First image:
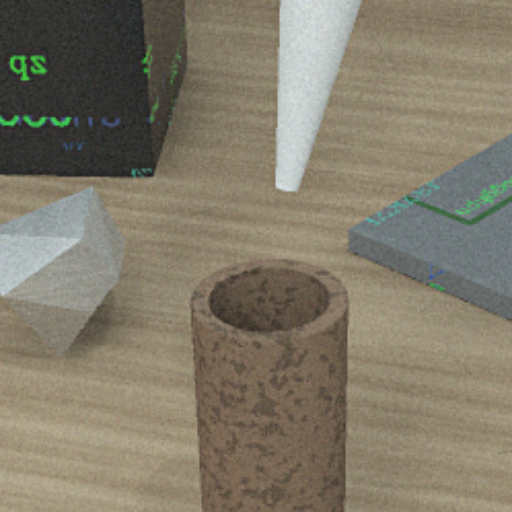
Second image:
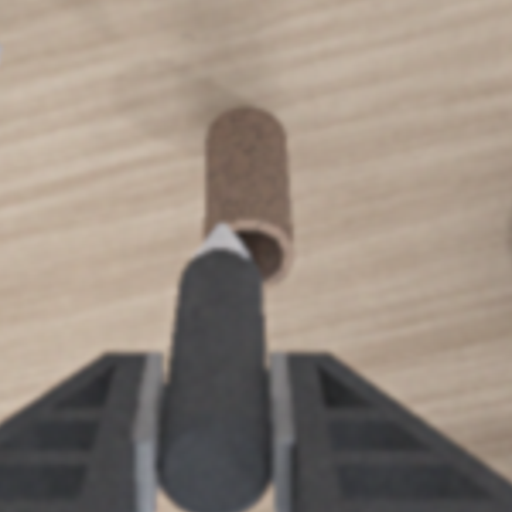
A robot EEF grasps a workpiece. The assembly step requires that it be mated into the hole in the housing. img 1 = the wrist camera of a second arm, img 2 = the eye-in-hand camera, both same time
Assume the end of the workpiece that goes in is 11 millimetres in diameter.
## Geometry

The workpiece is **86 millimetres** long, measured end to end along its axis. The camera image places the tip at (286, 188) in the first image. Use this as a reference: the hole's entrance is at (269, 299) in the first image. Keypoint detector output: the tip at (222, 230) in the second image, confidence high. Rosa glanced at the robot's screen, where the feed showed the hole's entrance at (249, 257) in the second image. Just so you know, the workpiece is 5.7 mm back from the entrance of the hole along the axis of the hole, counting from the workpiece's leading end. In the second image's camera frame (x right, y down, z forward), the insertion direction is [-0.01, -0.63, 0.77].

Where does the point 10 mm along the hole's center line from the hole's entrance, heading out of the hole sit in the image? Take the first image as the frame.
(267, 199)
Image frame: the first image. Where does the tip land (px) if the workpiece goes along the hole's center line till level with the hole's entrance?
(287, 244)
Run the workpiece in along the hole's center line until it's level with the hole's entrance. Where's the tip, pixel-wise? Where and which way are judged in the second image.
(222, 209)
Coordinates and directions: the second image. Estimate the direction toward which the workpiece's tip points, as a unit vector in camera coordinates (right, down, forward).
[0.00, -0.32, 0.95]
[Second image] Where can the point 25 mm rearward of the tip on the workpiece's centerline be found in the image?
(221, 278)
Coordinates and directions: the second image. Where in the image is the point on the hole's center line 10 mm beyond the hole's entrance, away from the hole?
(249, 295)
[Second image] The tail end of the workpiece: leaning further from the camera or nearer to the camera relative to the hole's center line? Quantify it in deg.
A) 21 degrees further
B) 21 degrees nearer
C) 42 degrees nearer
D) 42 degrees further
B
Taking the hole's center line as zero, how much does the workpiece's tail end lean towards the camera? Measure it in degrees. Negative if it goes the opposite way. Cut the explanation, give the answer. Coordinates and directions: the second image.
21
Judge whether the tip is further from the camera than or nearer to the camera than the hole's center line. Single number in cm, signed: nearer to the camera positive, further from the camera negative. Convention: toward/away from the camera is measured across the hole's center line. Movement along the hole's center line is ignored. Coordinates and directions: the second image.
0.95
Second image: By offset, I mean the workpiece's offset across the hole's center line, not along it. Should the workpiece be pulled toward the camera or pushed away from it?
pushed
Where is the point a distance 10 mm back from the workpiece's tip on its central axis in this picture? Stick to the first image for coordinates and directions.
(306, 77)
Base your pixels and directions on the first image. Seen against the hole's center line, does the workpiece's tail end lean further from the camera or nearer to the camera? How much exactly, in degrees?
18 degrees further
